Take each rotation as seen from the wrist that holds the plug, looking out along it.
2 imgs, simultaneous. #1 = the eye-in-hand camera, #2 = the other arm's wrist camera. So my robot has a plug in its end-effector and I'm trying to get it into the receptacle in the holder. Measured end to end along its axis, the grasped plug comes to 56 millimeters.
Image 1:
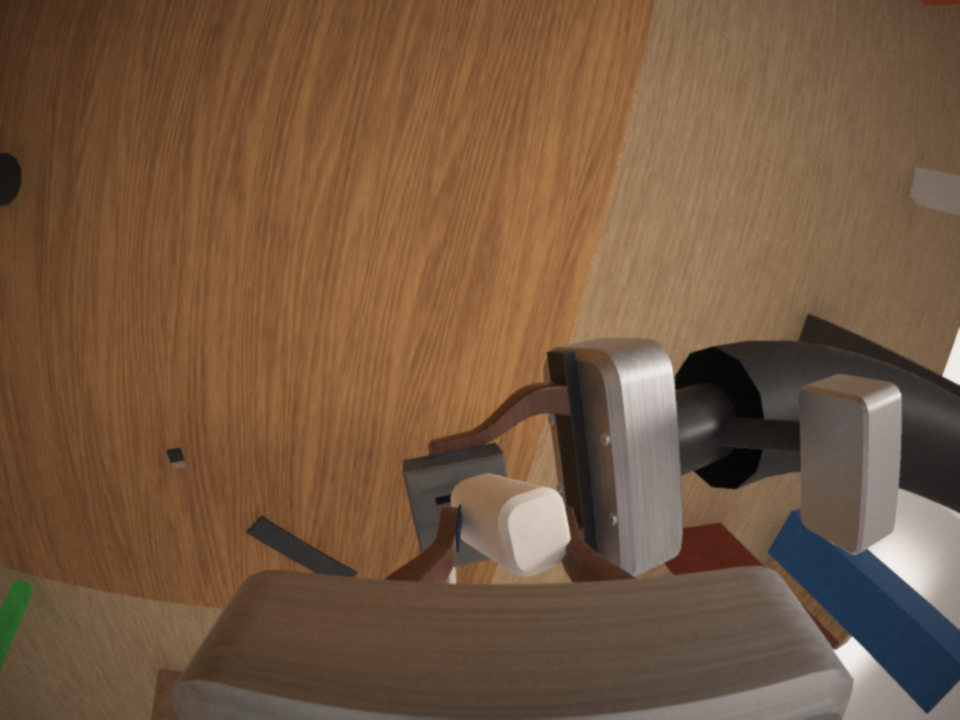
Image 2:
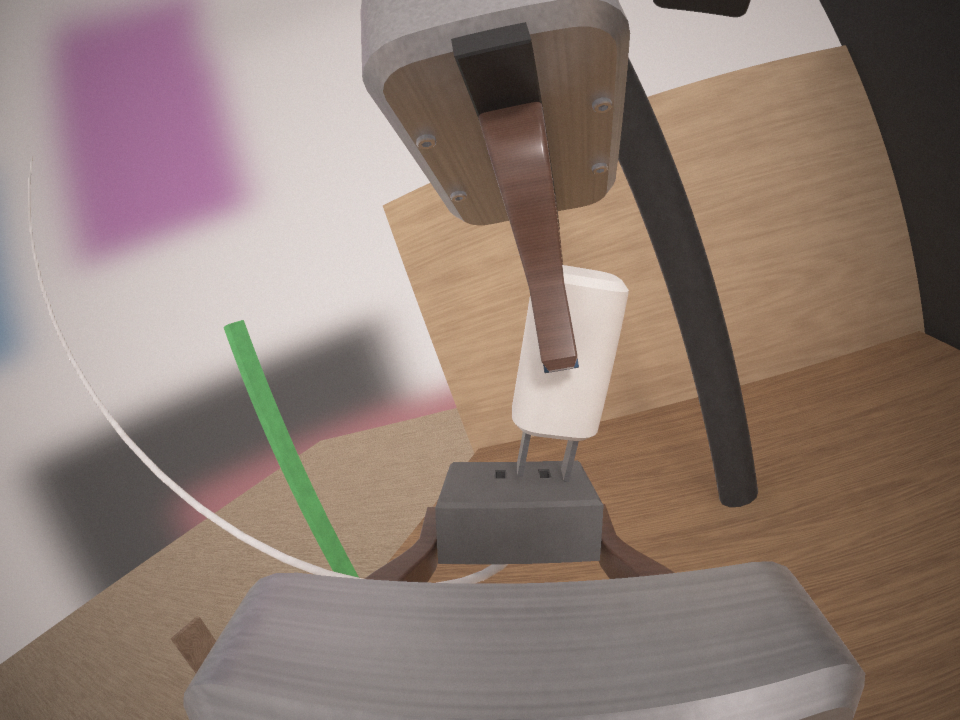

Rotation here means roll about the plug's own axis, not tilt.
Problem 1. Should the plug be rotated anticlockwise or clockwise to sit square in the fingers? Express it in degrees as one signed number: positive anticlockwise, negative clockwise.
-13
